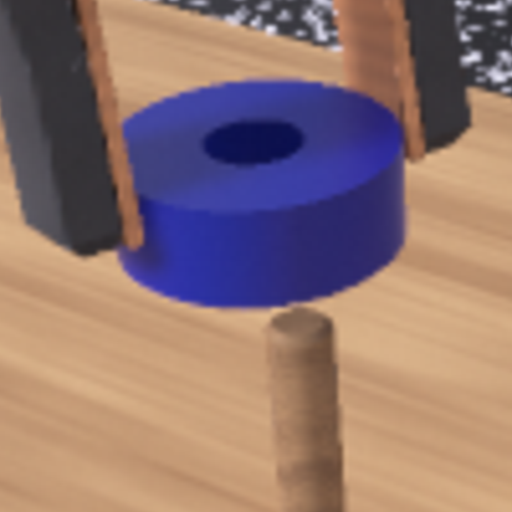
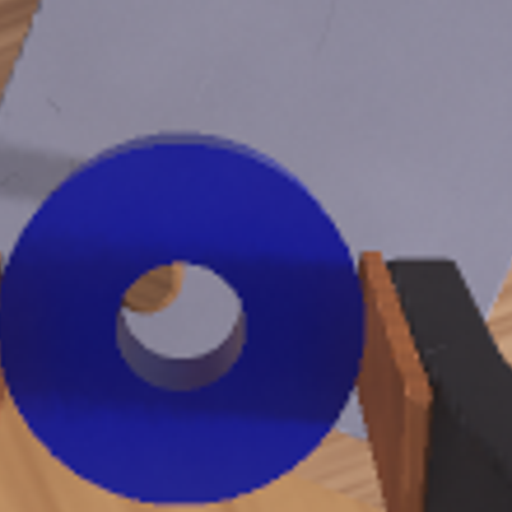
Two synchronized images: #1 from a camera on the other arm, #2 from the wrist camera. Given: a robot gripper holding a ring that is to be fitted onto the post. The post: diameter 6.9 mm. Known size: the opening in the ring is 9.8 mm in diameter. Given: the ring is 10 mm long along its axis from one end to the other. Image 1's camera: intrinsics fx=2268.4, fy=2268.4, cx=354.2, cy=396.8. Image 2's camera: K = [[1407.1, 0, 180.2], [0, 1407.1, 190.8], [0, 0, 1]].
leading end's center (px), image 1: [261, 237]
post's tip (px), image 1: [298, 321]
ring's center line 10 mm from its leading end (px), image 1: [253, 143]
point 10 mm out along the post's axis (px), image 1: [292, 232]
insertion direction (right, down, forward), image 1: [0.05, 0.84, 0.55]
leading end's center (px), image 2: [181, 300]
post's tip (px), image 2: [144, 277]
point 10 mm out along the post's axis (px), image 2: [141, 298]
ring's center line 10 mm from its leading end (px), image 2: [180, 327]
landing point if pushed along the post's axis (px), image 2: [181, 278]
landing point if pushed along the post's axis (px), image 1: [269, 330]
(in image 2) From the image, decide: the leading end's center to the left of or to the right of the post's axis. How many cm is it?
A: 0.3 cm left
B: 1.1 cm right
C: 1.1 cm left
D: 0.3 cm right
D
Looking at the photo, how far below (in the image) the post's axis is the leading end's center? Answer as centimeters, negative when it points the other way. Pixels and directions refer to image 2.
0.0
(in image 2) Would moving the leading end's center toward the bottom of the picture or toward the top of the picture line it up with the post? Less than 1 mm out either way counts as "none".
none
